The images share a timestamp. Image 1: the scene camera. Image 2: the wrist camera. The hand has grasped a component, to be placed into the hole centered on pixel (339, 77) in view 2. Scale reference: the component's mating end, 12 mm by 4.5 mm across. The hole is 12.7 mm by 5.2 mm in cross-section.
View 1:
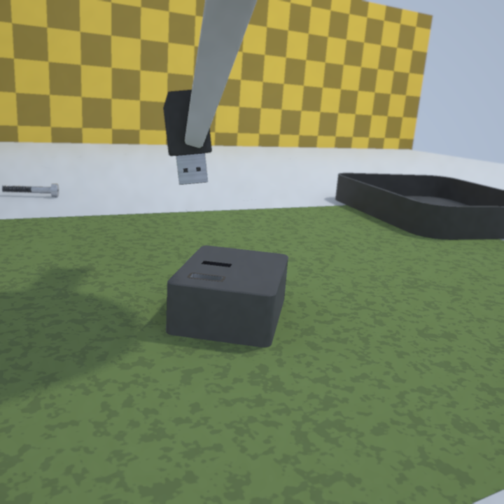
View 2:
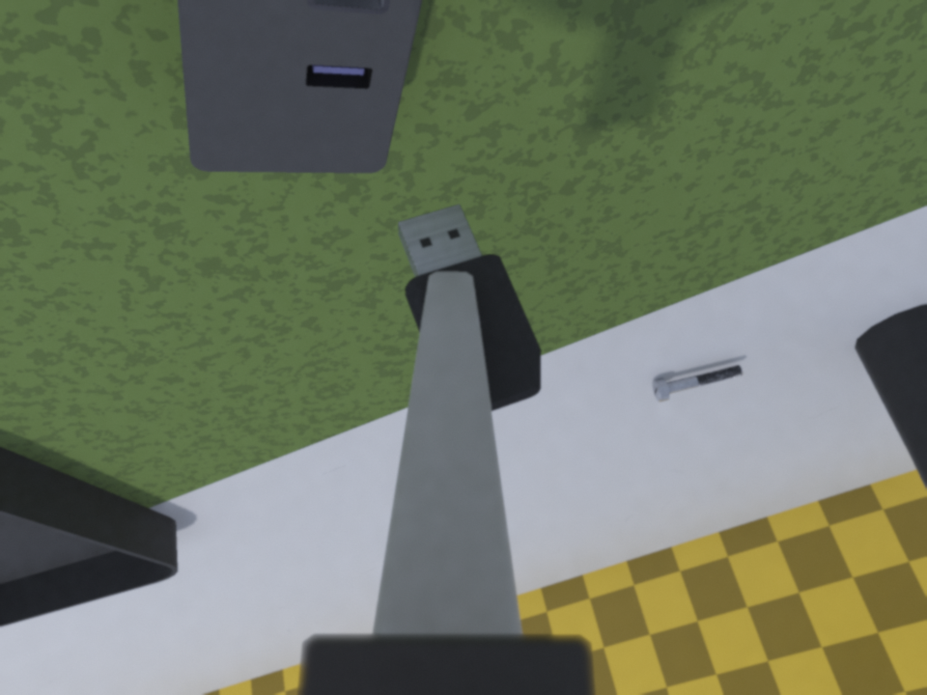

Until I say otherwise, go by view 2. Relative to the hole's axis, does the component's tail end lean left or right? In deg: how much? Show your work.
Leading end at (428, 218)
30 mm back along its center line: (488, 363)
If it were straight, that would be at (464, 360)
The difference has a component of 24.7 px right
At about 5.99 px/mm, that's 24.7 / 5.99 = 4.1 mm
Its tail end leans asin(4.1 / 30) = 8° that way, so its leading end points left
=> right, 8°
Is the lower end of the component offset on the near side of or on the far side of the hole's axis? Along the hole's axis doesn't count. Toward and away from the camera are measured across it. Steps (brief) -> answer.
View 2: leading end at (428, 218), hole at (339, 77)
View 1: leading end at (193, 183), hole at (216, 263)
Let g be the gap along the axis, d the offset away from view 2's camera, and s the offset to the right in view 2
s ≈ 10.6 mm
In view 2 it looks 26.3 mm out along the axis: 0.66 g + 0.75 d - 0.04 s = 26.3
In view 1 it looks 33.0 mm out along the axis: 0.95 g + 0.3 d - 0.03 s = 33.0
Solving: g = 33.0 mm, d = 6.6 mm
=> far side
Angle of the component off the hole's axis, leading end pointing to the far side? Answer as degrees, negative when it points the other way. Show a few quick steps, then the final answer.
If it were straight, the component would be seen about 52° from end-on
It's seen about 61° from end-on
Its tail end leans 61 - 52 = 9° to the far side, so its leading end points to the near side
=> -9
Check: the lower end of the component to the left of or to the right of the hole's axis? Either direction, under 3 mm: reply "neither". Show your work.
Leading end at (428, 218), hole at (339, 77)
Gap along the axis ≈ 32.8 mm
Pushed straight in, it lands at (397, 93)
Its miss has a component of 53.5 px right
Scale that way ≈ 5.04 px/mm
Offset = 53.5 / 5.04 = 10.6 mm
=> right
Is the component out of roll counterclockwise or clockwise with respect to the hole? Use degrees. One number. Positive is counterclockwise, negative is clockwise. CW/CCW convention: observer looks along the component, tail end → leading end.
13
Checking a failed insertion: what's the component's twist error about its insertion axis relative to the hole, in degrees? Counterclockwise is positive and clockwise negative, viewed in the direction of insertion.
13°
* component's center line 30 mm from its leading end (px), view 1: (185, 109)
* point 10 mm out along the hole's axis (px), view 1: (217, 241)
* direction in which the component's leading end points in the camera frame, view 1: [0.09, 0.98, 0.16]
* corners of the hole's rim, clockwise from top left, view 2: (307, 64), (373, 68), (369, 89), (305, 86)
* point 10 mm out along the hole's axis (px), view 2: (346, 113)
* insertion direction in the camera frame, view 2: [-0.21, -0.86, 0.47]
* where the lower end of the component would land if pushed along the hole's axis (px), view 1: (190, 258)
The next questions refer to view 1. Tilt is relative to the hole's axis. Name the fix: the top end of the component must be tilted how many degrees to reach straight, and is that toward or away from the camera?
8 degrees toward the camera
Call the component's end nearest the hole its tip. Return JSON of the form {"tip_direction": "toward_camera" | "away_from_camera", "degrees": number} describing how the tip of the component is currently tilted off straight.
{"tip_direction": "toward_camera", "degrees": 8}
